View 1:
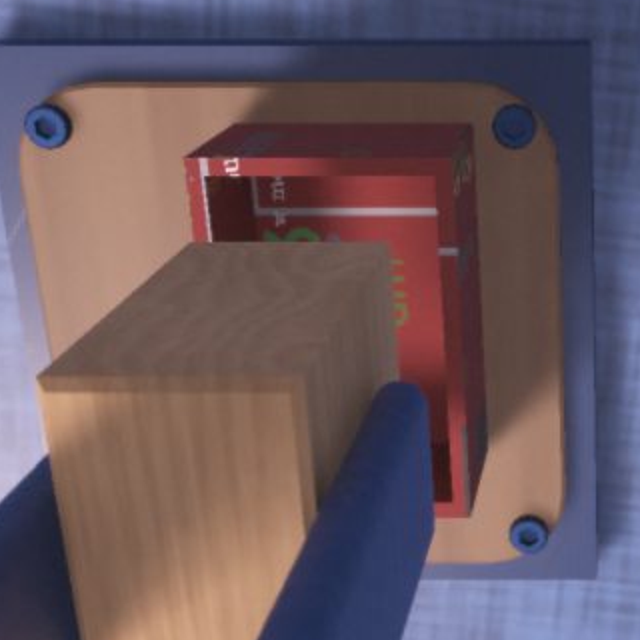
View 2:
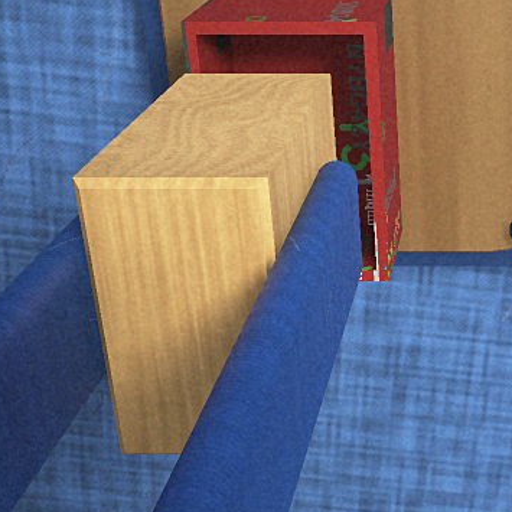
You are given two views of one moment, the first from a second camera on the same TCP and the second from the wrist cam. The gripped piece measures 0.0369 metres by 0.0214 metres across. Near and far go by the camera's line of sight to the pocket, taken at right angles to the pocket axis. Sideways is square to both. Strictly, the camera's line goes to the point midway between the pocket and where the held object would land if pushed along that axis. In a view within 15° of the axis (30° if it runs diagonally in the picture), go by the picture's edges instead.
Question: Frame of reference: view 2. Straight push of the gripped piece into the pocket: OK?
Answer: Yes. It's lined up and straight, so push it straight in.

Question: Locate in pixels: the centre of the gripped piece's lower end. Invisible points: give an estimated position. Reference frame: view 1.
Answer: (307,398)

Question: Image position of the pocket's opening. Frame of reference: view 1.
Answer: (334,346)

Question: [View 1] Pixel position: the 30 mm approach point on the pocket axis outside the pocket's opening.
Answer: (272,447)

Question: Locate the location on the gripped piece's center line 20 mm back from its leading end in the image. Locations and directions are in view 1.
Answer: (261,473)

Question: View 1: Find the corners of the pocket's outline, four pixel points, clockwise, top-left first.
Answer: (203,176), (434,176), (453,502), (243,502)

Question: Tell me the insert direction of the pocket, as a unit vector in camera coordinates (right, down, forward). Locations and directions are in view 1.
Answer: [0.00, -0.37, 0.93]

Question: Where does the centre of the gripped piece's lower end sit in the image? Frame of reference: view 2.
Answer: (270,186)

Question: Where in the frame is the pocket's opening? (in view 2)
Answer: (290,157)

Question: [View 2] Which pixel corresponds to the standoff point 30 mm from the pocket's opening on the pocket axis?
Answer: (246,235)

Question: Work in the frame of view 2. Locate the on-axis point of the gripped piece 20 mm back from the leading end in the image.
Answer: (237,244)

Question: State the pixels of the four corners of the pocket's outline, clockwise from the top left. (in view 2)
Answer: (195,34), (363,34), (376,270), (224,270)

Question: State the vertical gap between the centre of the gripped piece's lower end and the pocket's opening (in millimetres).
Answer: 14.6

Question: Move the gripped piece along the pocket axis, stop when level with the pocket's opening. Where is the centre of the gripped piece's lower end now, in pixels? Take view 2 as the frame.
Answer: (290,153)

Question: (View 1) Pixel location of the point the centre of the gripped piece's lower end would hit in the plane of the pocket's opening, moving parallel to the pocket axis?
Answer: (334,353)

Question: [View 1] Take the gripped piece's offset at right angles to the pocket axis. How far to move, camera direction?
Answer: 0.7 mm toward the camera.

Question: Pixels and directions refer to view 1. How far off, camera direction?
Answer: 0.7 mm too far from the camera.

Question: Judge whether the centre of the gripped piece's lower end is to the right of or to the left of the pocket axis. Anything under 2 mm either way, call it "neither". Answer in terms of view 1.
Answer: neither
